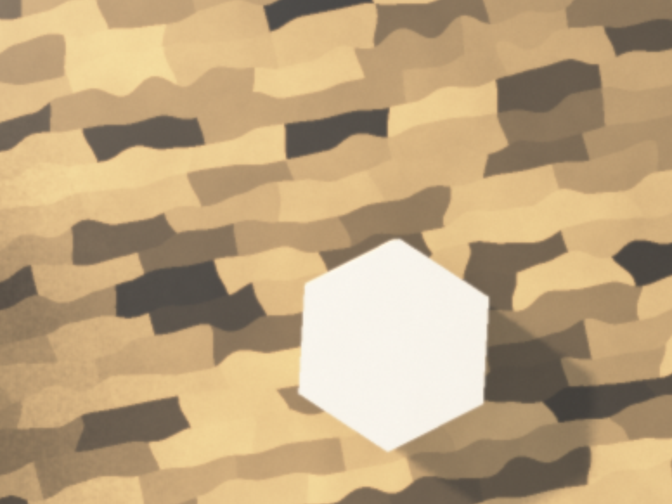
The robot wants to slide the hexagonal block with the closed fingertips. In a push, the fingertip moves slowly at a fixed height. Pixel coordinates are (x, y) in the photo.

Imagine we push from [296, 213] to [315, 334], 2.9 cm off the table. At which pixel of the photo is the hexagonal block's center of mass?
[389, 340]

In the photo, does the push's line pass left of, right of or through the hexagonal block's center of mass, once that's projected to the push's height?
Left of it

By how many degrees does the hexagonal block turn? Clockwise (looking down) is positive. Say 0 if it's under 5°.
-34
